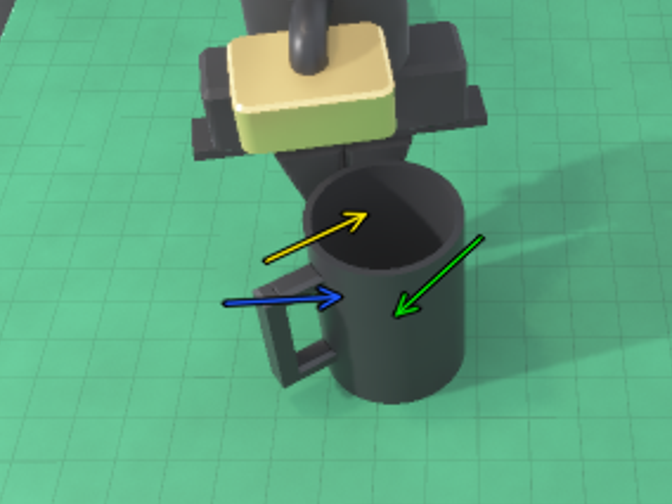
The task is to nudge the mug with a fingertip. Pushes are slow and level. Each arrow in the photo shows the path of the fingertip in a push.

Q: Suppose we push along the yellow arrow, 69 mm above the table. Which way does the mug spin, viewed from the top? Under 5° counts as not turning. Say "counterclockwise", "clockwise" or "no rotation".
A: clockwise
